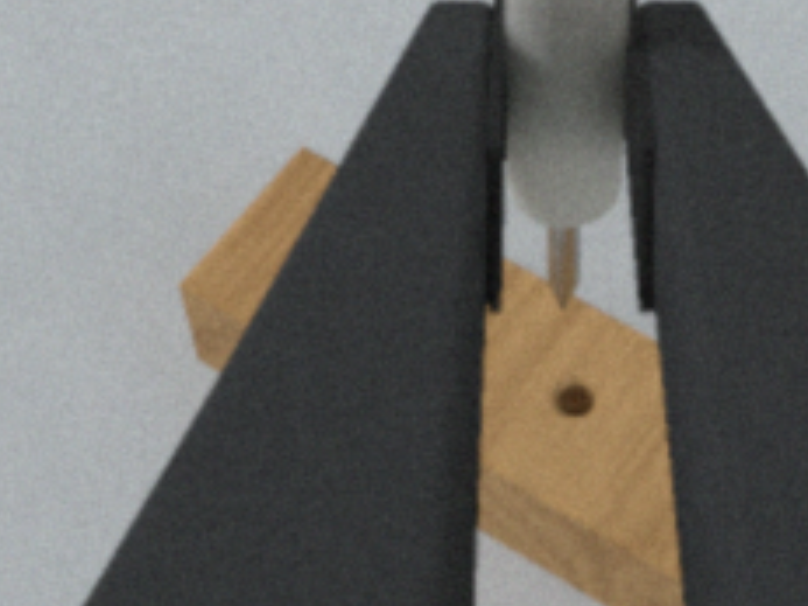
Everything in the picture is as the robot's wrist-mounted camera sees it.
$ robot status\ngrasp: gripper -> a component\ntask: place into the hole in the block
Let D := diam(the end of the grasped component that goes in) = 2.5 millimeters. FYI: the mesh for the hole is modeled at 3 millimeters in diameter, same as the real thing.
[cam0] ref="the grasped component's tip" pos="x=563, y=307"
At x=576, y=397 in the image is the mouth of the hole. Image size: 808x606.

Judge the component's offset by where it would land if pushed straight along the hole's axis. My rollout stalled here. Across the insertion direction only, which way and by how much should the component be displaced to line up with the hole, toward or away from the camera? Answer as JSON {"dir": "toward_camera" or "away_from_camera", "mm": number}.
{"dir": "toward_camera", "mm": 1.3}

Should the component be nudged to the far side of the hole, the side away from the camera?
No

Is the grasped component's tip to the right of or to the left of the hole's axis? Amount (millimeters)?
left, 0.4 mm

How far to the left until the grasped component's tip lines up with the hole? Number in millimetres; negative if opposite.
-0.4

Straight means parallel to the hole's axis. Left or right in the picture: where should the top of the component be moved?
Left

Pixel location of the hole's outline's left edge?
x=556, y=399

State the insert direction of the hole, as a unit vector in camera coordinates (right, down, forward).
[0.06, 0.69, 0.72]

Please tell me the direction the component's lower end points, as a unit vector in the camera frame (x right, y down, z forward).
[0.00, 0.70, 0.72]

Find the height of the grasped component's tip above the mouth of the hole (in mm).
10.6 mm

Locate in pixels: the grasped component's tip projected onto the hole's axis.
x=569, y=321

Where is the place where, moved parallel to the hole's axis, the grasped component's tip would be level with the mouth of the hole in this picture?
x=569, y=383

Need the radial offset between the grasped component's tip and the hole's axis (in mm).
1.3 mm
